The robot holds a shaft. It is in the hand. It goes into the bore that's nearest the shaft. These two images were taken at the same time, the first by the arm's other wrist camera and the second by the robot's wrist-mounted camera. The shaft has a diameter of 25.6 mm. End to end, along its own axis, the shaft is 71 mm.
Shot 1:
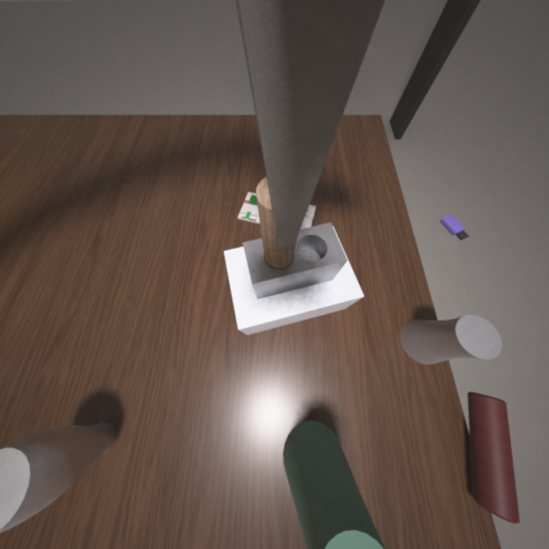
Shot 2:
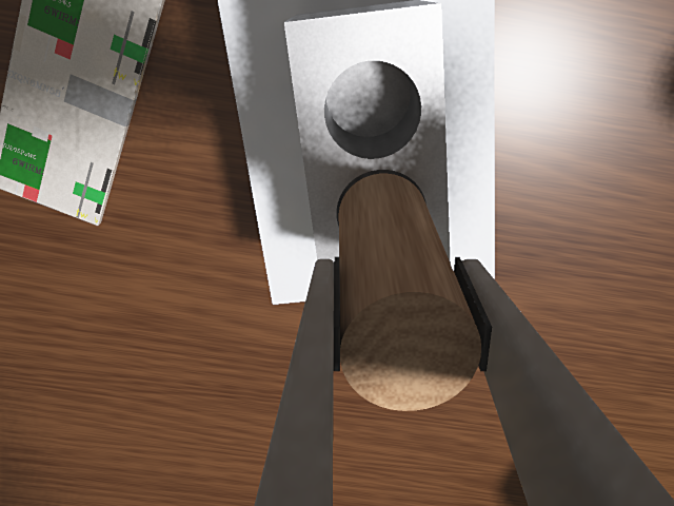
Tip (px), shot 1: (279, 254)
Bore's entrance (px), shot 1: (279, 255)
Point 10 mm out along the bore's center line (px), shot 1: (279, 249)
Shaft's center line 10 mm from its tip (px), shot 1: (279, 248)
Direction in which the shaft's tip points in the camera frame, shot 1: [0.01, 0.37, 0.93]
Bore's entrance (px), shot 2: (381, 213)
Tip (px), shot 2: (382, 215)
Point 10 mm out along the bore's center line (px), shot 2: (384, 226)
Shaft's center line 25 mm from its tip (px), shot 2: (389, 251)
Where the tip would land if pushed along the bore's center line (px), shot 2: (382, 213)
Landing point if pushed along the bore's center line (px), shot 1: (279, 255)

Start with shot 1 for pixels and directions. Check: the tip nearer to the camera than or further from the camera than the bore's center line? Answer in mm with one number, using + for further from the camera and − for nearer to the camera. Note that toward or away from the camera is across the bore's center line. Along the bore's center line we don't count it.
0

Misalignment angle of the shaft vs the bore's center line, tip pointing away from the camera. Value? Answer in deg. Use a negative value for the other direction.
0

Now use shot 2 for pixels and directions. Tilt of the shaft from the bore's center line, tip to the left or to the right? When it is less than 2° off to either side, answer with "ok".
ok

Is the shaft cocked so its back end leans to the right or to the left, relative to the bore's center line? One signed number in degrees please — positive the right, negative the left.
0

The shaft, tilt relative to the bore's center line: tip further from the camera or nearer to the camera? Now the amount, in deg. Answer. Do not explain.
0°
